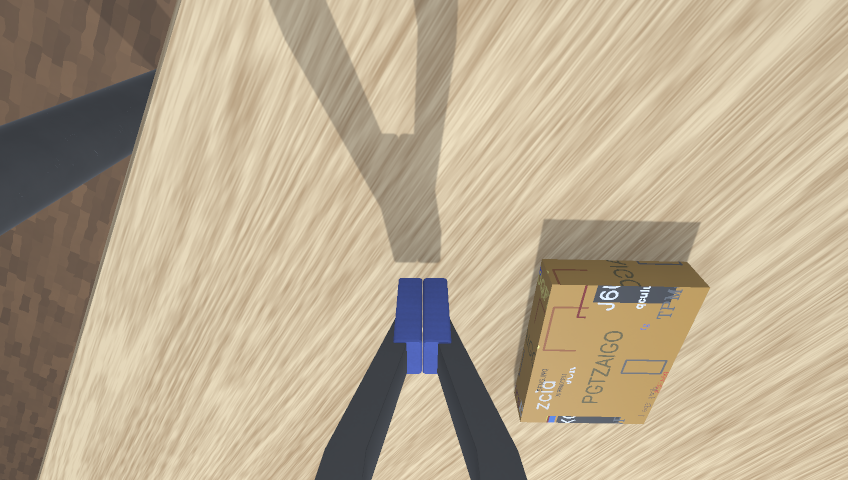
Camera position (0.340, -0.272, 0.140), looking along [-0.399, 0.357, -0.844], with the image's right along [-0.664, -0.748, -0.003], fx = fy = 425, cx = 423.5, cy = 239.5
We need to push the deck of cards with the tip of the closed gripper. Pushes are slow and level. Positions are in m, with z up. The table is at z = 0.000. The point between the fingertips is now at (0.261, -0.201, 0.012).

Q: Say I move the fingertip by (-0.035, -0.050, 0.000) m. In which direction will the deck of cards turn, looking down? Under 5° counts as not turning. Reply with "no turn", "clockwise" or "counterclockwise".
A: clockwise
